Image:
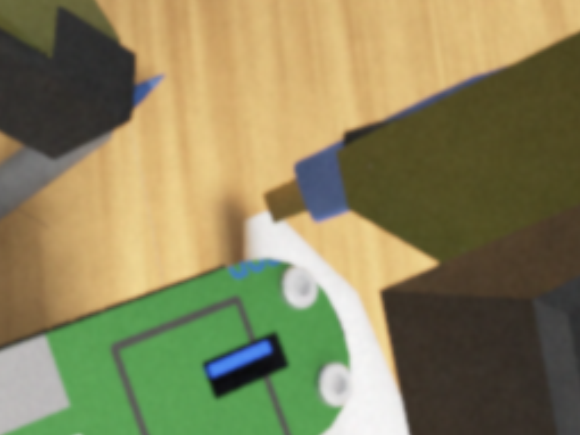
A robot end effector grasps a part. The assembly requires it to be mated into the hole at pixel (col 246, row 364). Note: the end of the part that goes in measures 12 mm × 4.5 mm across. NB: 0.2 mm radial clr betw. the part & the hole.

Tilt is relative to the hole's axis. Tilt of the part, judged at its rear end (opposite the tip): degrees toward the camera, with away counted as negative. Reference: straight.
12°

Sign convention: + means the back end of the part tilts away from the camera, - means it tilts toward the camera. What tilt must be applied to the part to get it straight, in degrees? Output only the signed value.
+12

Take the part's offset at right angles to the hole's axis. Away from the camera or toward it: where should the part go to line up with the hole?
Toward it

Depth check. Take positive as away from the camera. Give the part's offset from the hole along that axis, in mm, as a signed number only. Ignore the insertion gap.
+16.3

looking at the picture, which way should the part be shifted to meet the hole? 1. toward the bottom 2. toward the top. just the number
1

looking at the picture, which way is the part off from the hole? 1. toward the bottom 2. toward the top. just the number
2

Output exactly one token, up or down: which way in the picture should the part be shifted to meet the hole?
down
